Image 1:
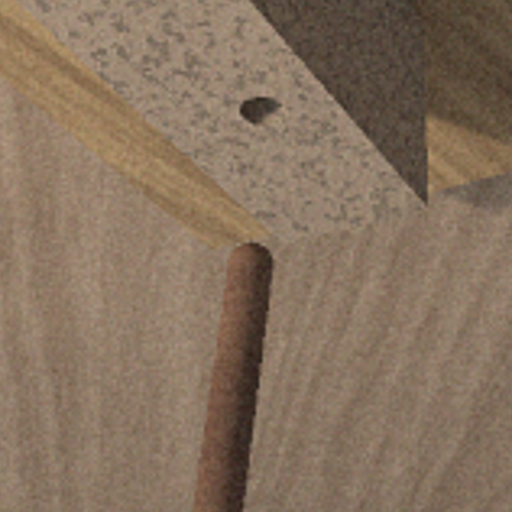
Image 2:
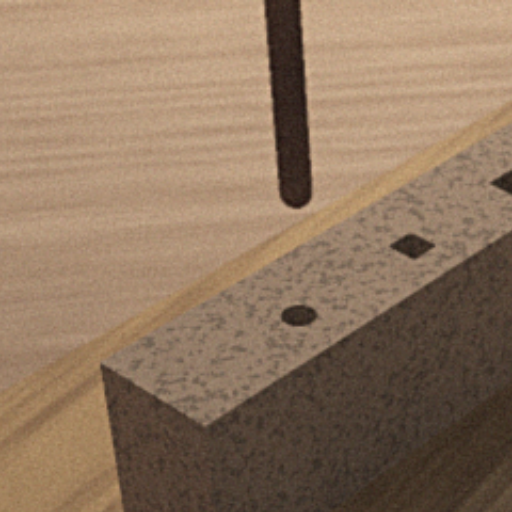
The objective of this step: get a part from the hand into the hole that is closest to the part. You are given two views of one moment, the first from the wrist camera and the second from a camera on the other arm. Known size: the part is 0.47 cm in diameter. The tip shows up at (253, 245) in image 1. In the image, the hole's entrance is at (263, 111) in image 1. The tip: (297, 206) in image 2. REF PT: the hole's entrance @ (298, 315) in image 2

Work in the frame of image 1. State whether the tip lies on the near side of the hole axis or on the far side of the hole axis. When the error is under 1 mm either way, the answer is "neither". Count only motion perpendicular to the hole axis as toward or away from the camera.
neither
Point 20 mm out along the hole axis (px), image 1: (252, 262)
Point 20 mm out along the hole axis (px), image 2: (292, 195)
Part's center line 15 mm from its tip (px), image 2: (289, 104)
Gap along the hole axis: 18.2 mm
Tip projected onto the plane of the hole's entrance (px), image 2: (302, 315)
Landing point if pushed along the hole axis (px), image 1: (263, 108)

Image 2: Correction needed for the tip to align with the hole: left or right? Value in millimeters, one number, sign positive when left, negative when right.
0.5

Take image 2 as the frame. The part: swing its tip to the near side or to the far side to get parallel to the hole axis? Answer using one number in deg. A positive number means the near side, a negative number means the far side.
-3

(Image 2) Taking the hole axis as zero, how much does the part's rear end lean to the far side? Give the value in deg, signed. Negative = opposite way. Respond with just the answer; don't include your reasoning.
3
